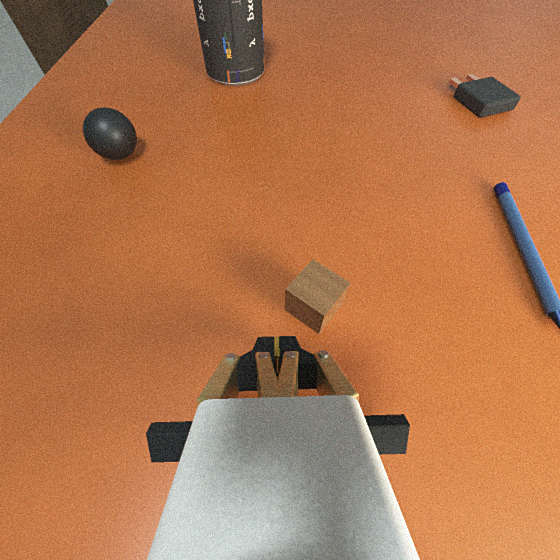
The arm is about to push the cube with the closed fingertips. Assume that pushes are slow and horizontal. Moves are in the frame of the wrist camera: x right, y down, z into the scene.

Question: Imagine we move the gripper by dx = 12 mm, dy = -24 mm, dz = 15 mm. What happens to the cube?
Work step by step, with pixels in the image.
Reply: The push goes from (276, 347) to (297, 300).
In the image, it goes mostly up.
The center of mass is at (315, 297).
The push's line passes left of the center of mass.
Pushing up, left of the center of mass, turns it clockwise.
Answer: It slides, and turns clockwise by about 10° (seen from above).
